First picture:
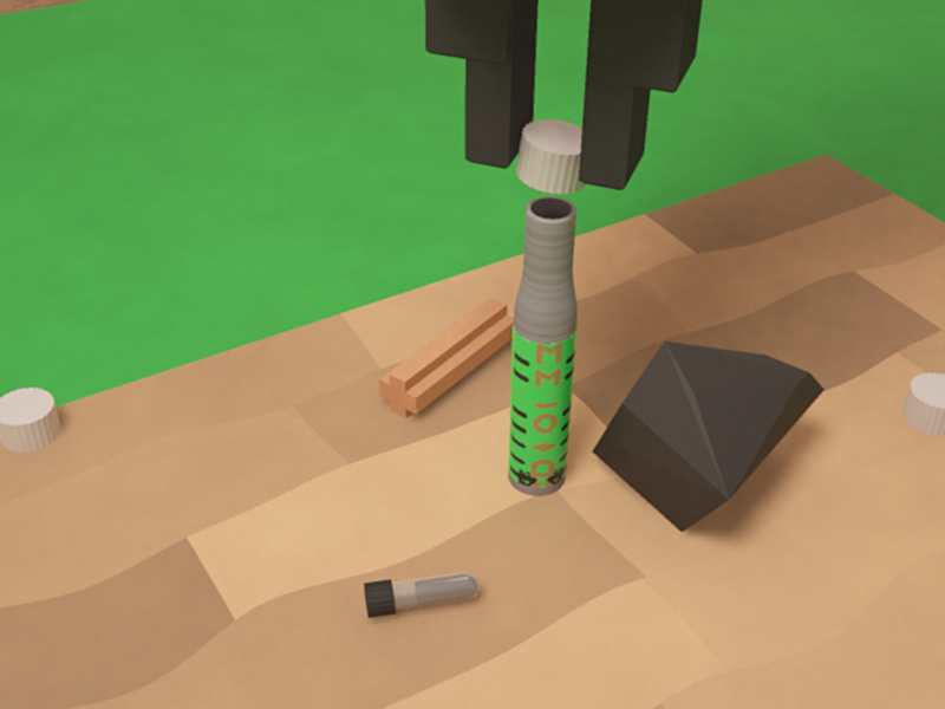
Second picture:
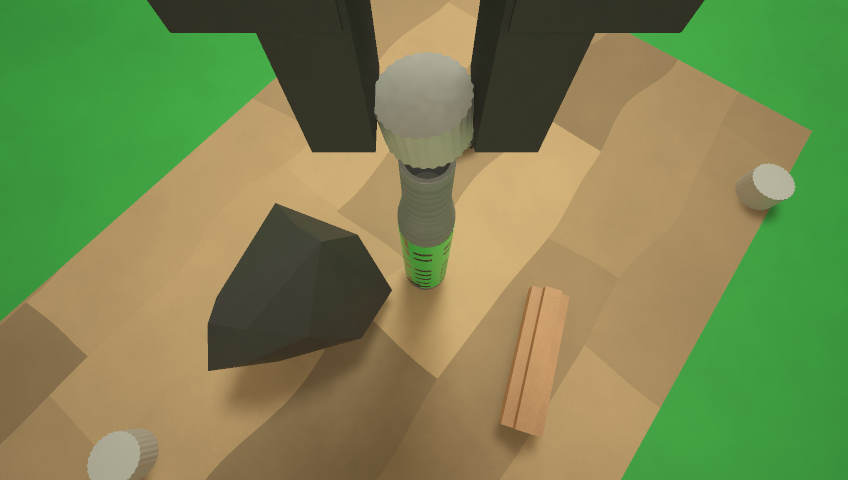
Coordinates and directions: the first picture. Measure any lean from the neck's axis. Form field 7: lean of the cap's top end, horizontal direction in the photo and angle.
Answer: Right, 7°

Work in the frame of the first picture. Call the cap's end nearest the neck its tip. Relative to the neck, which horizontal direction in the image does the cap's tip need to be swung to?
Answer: Right

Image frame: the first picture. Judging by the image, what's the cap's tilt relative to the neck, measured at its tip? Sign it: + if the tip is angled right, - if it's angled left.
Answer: -7°

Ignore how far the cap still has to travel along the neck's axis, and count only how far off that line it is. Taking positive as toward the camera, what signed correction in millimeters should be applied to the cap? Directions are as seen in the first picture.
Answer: -0.6 mm
